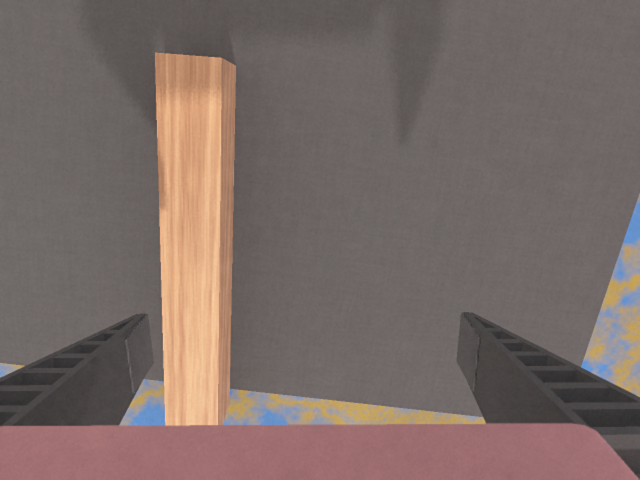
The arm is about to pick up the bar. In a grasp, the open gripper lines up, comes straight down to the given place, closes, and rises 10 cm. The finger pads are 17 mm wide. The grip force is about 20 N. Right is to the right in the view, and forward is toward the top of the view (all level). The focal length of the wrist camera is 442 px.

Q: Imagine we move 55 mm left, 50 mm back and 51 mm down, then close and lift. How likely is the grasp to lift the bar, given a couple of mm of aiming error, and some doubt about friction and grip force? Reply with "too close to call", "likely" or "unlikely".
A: too close to call
